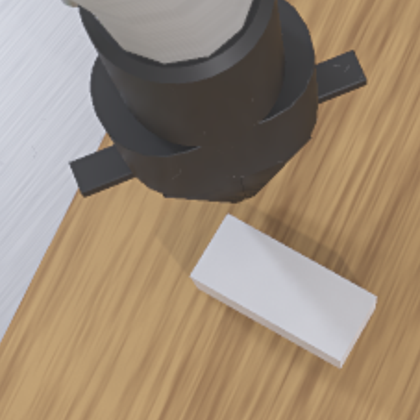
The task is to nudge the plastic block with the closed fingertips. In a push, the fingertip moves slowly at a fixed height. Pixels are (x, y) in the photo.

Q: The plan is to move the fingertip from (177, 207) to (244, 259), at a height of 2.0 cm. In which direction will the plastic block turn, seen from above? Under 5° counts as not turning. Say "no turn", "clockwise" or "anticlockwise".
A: no turn

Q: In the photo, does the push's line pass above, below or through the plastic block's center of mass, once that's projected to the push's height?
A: Through it
